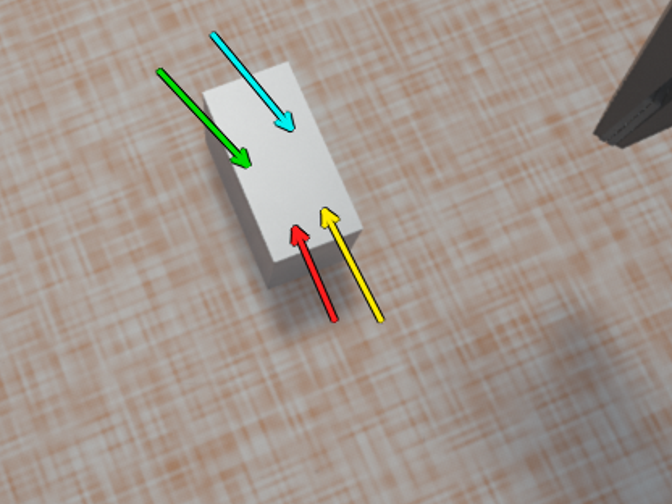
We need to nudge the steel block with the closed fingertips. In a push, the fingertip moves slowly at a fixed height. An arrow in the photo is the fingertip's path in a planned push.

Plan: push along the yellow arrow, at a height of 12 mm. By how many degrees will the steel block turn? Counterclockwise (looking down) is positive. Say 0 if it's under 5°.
18
